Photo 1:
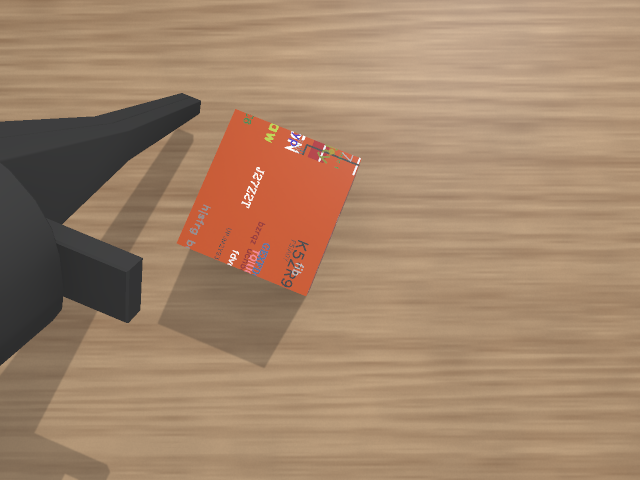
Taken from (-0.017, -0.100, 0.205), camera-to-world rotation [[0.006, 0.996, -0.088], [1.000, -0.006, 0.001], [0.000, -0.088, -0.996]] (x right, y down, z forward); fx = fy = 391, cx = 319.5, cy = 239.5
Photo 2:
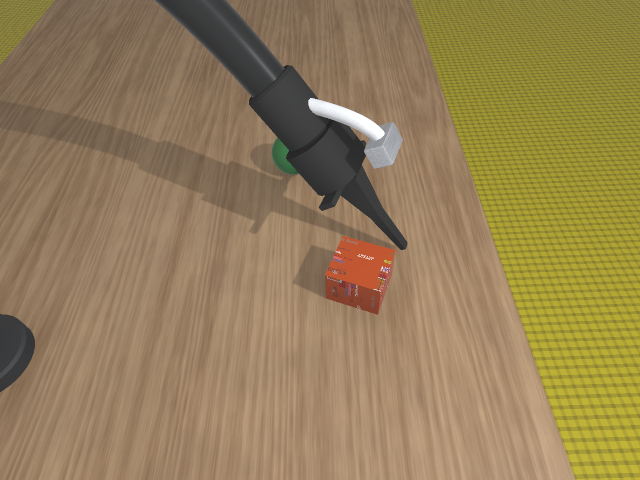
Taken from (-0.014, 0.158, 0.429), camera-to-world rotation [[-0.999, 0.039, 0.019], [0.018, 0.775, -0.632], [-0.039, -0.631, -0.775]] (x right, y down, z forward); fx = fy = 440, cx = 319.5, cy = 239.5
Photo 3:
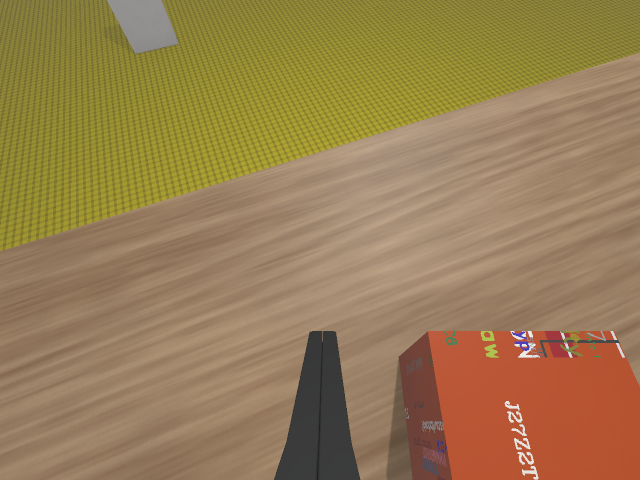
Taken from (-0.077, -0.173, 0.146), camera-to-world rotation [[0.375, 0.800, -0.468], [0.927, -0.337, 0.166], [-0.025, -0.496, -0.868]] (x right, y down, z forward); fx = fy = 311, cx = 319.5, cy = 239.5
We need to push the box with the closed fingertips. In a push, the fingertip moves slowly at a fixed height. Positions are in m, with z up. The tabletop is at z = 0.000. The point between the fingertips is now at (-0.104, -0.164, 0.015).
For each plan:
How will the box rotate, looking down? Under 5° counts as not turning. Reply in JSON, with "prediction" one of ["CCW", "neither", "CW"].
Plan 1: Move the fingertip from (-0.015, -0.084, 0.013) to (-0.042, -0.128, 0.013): {"prediction": "CW"}
